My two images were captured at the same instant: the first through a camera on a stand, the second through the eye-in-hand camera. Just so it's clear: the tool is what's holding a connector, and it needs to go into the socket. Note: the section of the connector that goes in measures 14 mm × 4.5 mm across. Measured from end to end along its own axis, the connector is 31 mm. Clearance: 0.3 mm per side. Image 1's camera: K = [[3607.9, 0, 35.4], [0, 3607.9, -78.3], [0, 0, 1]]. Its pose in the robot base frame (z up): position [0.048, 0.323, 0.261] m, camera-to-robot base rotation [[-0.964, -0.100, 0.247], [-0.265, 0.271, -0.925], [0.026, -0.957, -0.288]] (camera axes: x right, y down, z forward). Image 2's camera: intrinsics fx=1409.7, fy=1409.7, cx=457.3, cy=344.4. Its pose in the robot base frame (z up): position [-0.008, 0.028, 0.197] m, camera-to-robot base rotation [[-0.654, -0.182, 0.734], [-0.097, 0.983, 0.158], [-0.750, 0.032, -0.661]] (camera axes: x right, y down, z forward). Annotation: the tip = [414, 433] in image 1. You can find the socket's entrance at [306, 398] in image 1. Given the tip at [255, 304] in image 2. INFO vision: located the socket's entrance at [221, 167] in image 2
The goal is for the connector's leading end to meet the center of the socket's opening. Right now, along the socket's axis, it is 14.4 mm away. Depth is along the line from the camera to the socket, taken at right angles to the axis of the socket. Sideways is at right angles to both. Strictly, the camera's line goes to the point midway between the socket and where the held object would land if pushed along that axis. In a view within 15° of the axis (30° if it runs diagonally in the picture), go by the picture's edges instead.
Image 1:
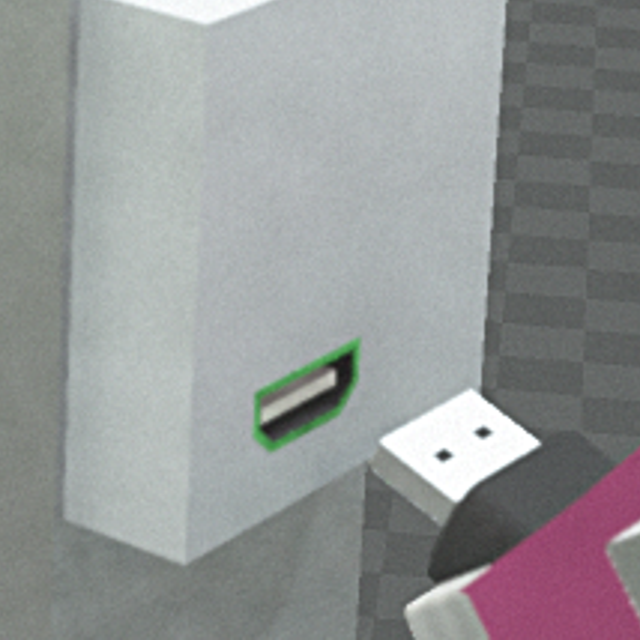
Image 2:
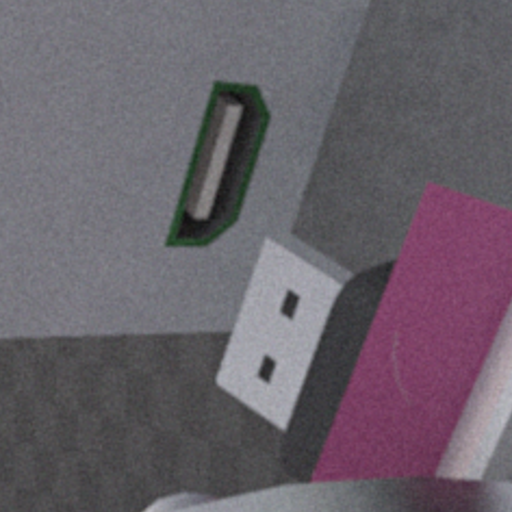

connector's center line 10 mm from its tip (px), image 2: [349, 367]
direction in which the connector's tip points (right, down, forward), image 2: [-0.79, -0.51, 0.33]
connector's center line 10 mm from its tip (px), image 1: [506, 505]
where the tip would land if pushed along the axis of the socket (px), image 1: [275, 386]
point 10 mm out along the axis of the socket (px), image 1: [402, 431]
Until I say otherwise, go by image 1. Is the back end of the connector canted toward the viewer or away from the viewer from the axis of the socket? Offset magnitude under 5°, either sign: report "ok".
away
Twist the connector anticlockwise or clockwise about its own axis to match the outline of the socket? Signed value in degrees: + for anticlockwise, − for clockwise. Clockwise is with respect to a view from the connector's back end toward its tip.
1
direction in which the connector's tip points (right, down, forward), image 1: [-0.72, -0.53, 0.45]
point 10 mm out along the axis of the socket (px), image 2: [276, 225]
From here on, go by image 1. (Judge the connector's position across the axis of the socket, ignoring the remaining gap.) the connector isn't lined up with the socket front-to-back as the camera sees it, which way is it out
forward, toward the camera
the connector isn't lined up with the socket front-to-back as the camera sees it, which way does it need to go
back, away from the camera
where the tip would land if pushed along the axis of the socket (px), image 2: [178, 216]
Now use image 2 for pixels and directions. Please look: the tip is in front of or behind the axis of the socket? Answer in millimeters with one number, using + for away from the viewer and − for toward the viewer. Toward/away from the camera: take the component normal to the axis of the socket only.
1
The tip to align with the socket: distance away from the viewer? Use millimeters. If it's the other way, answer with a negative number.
-1
